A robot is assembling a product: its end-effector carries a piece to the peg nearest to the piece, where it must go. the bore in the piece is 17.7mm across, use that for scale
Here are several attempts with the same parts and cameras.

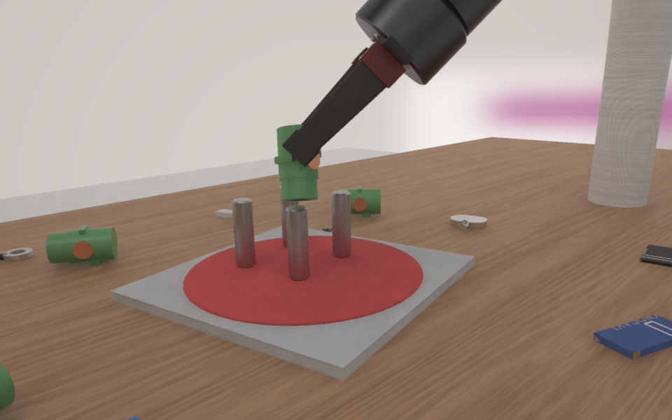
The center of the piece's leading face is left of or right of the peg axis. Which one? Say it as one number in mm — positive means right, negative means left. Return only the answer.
3
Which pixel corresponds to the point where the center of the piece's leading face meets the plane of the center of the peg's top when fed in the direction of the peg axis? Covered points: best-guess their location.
(300, 207)

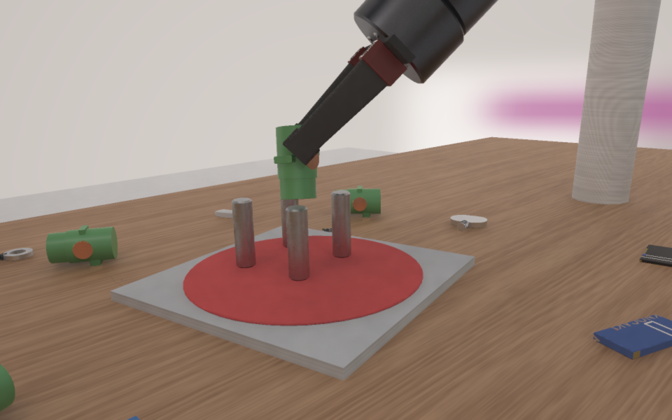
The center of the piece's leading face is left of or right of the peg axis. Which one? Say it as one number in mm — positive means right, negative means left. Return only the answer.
2
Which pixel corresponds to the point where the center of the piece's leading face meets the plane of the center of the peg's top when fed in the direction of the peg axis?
(298, 205)

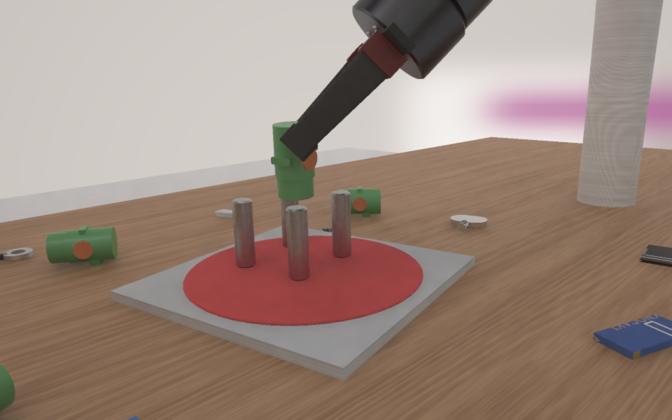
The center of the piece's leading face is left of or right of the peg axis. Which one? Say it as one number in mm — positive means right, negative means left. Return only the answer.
0
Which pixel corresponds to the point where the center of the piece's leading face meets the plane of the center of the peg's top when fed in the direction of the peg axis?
(296, 206)
